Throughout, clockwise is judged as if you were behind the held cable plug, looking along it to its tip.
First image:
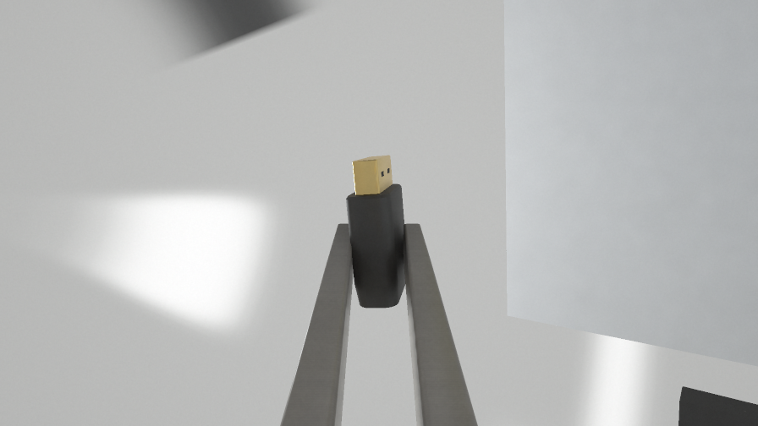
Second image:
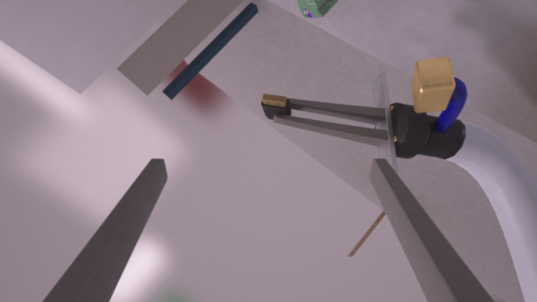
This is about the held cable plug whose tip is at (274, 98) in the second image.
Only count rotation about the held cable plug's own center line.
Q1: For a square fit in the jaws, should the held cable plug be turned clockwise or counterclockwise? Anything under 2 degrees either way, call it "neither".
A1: Clockwise
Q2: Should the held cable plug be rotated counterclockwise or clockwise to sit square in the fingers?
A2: Clockwise
